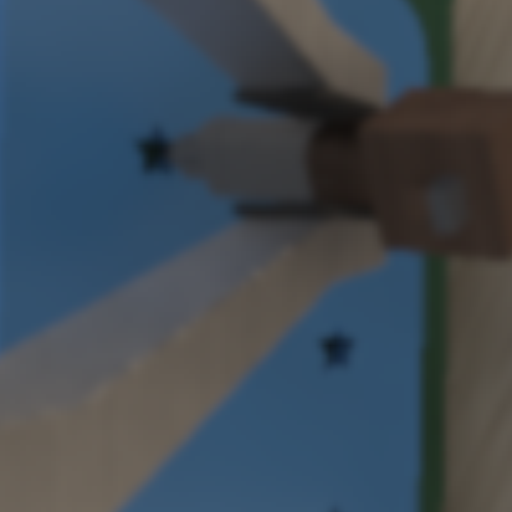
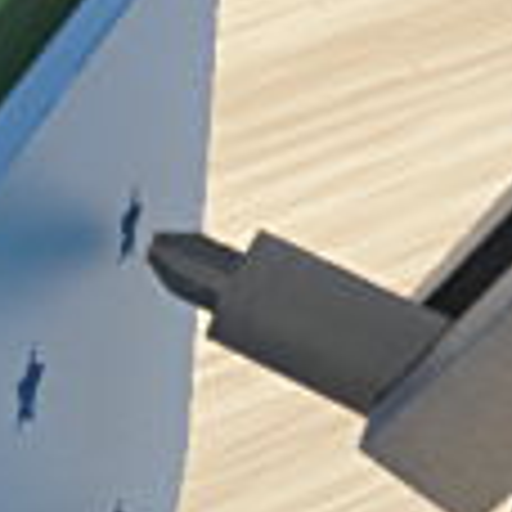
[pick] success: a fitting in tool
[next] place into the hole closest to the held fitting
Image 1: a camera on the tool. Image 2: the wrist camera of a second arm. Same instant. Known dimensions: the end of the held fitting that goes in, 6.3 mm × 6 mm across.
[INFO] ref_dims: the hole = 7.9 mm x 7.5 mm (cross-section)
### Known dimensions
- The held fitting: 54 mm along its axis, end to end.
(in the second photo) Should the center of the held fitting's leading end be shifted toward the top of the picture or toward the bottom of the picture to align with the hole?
Up

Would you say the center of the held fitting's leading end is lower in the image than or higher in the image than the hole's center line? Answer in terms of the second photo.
Lower

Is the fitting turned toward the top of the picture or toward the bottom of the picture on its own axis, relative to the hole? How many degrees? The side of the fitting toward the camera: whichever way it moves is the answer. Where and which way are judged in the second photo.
Hard to tell from this view: probably between 18.0° down and 46.0° down. I'd look again from closer, or from another side.

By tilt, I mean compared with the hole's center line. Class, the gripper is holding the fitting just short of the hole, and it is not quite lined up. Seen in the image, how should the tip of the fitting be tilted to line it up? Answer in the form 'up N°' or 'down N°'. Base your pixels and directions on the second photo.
down 15.4°

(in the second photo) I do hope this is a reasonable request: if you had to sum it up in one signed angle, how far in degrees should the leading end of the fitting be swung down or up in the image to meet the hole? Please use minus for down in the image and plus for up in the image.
-15.4°

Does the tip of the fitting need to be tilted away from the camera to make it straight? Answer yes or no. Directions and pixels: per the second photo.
yes

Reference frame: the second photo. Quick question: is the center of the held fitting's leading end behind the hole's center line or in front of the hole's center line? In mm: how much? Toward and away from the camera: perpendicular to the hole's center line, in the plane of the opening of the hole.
0.6 mm behind

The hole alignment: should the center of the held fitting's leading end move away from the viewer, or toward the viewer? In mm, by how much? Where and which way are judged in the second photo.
0.6 mm toward
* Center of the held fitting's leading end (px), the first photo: (173, 153)
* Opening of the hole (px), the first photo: (157, 152)
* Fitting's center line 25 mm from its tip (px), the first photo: (322, 162)
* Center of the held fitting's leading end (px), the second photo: (151, 243)
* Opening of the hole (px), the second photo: (130, 226)
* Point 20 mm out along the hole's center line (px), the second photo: (361, 271)
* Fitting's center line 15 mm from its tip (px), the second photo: (311, 321)
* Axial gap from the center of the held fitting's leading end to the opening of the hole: 2.0 mm
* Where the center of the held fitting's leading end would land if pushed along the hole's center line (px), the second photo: (129, 238)
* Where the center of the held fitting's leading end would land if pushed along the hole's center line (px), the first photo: (165, 153)

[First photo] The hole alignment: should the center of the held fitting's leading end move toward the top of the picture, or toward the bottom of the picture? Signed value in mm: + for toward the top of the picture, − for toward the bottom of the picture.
0.2
